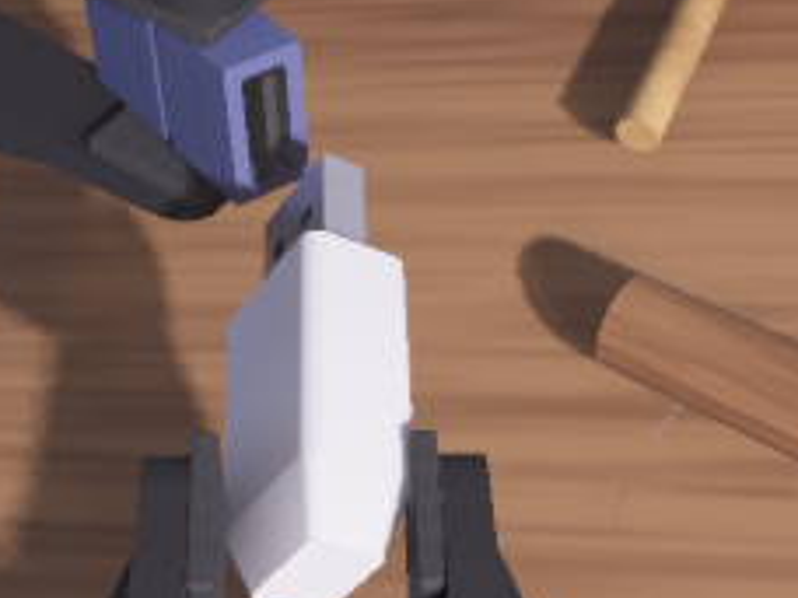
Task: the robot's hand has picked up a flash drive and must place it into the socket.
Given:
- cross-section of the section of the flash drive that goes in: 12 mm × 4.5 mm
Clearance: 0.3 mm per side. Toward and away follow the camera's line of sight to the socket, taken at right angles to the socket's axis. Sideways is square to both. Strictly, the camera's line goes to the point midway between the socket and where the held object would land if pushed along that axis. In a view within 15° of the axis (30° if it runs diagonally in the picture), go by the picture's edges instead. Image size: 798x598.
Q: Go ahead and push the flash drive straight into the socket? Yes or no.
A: No. Tilt the flash drive's back end 33.4° toward the top of the picture and 12.4° to the far side, pivoting on its leading end. Turn it 29.7° counterclockwise, as seen from its back end. Shift the flash drive 3 mm toward the top of the picture and 3 mm to the near side. Then slide it straight in.
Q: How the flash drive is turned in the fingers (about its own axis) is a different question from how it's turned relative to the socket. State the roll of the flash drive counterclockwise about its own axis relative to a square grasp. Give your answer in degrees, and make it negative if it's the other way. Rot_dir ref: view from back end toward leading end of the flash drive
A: -29.5
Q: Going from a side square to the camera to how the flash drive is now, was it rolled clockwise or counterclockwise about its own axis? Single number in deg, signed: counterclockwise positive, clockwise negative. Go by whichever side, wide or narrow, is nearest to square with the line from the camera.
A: -29.5
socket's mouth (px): x=268, y=125
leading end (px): x=312, y=196
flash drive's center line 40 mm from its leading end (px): x=315, y=562
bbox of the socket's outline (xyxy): [240, 61, 294, 186]
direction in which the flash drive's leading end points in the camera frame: [-0.02, -0.77, 0.64]
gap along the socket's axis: 8 mm
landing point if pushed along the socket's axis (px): x=269, y=159
